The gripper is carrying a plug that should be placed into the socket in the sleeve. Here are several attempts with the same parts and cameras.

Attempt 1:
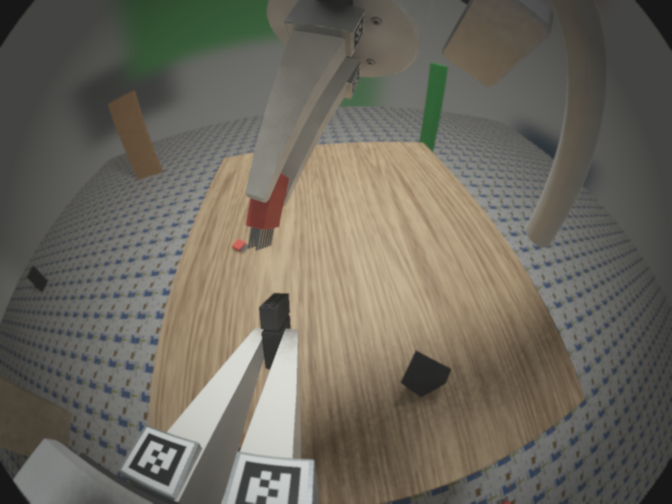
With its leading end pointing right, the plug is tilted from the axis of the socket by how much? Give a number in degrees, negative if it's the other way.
-11

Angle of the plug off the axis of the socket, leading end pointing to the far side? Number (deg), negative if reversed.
5

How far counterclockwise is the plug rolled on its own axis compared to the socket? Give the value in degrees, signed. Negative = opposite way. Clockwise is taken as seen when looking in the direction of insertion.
0

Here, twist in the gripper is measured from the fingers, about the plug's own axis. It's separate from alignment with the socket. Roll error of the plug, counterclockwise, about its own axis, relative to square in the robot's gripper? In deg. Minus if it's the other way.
0

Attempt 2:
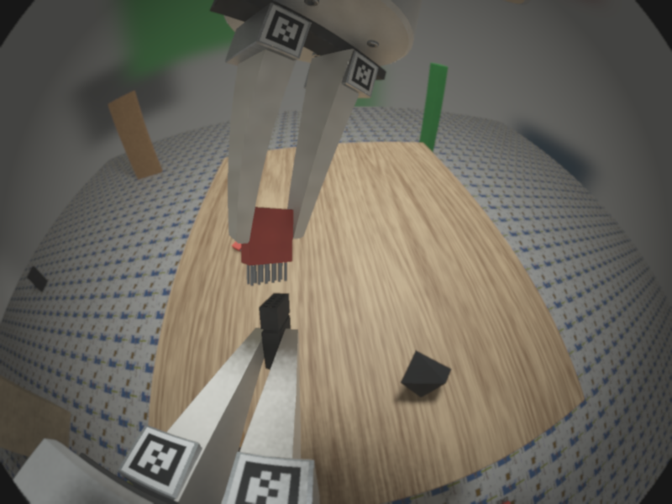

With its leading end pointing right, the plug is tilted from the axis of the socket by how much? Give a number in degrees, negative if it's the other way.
-2

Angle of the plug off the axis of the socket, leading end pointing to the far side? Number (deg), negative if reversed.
-1

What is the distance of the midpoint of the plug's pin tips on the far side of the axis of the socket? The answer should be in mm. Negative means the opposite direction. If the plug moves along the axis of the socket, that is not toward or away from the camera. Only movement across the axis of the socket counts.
1.0

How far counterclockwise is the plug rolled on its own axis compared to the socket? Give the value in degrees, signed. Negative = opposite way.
-40

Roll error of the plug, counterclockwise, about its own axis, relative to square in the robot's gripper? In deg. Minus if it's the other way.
0

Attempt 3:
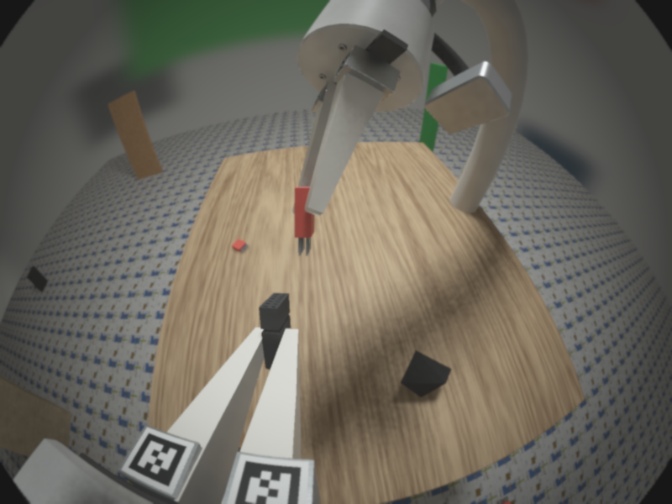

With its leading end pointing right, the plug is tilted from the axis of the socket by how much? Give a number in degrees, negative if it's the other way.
0

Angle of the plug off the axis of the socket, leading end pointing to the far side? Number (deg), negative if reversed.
4

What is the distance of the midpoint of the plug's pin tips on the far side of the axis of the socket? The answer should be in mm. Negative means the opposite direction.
19.9

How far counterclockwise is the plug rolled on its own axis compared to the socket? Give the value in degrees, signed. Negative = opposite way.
3

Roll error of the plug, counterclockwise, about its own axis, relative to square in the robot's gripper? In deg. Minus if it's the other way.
-20

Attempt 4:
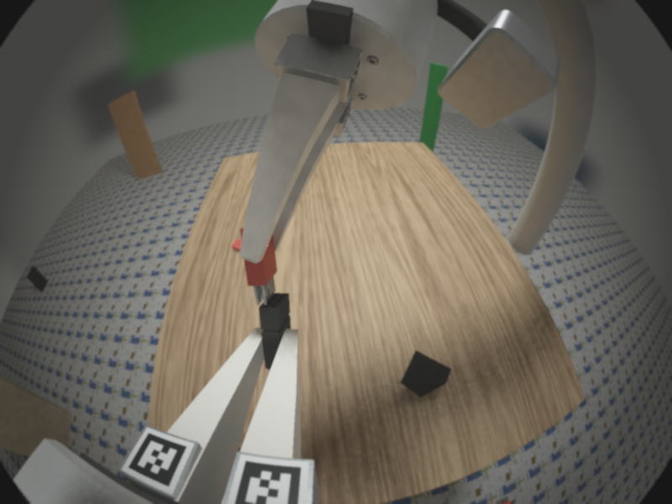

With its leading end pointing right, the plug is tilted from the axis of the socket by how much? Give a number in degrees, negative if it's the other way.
5

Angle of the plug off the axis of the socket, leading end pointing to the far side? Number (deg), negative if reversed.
2

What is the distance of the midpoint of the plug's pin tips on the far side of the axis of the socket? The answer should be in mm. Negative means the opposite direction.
1.5

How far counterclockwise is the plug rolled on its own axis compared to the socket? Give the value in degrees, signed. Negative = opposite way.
4

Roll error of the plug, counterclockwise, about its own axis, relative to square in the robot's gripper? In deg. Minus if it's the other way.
0

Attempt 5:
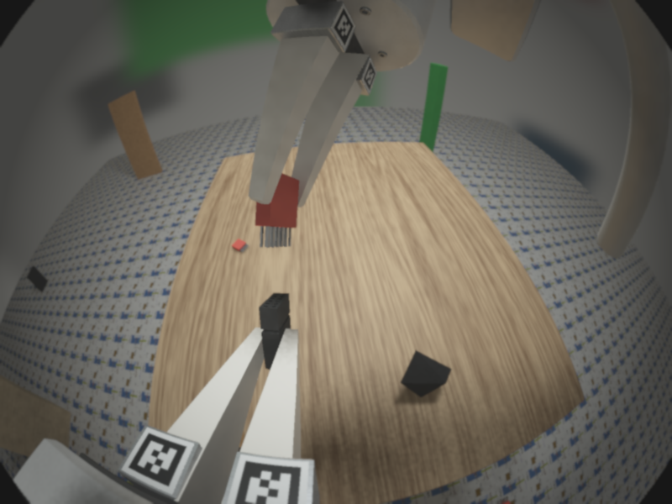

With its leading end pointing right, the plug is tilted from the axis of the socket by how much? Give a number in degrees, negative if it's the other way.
-3

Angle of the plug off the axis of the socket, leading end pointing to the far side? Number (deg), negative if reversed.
-2

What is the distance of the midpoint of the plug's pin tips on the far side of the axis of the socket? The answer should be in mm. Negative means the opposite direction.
5.1

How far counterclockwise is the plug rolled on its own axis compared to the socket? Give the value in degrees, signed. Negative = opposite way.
-18

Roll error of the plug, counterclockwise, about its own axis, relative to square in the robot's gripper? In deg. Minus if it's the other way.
0

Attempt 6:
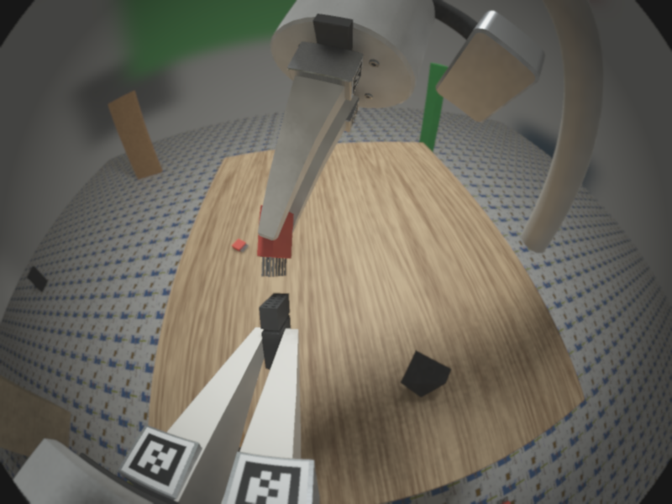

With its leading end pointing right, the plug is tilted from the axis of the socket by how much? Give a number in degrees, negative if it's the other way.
-4

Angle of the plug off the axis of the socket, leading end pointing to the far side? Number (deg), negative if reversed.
-9

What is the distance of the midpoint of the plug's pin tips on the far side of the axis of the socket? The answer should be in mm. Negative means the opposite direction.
10.6

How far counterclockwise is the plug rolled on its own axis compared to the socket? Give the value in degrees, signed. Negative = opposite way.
-10

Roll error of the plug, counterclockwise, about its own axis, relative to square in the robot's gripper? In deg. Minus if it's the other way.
-10

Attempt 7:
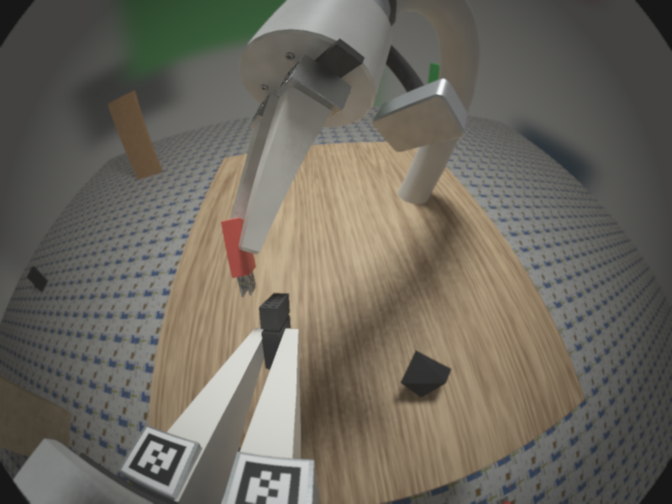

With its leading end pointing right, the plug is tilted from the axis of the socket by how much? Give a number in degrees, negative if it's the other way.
10

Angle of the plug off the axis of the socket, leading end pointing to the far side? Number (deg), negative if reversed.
-4

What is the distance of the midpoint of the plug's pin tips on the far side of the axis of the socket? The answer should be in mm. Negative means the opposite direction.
4.0

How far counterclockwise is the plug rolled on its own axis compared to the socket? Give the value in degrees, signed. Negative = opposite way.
15

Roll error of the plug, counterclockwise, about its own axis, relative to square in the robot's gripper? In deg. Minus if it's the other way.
-23

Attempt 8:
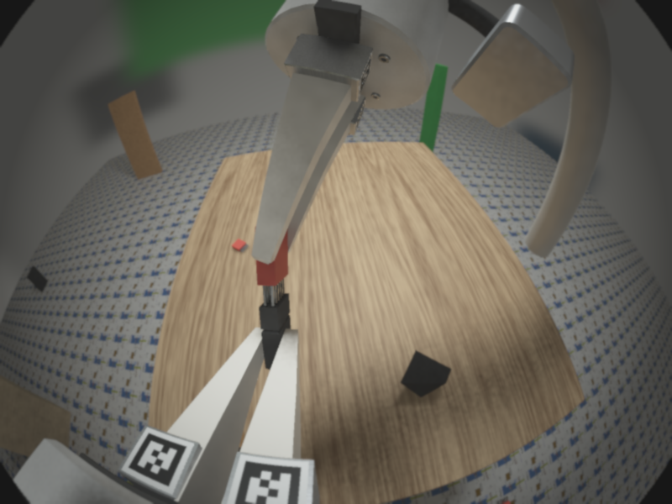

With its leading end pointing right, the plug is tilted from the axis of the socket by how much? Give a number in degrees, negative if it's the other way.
0

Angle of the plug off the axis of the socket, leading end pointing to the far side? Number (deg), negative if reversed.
0

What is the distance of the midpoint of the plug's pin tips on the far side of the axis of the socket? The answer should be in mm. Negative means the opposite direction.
0.0

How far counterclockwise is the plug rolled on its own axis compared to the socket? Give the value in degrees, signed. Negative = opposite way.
0

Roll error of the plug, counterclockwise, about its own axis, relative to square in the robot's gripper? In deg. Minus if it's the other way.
0
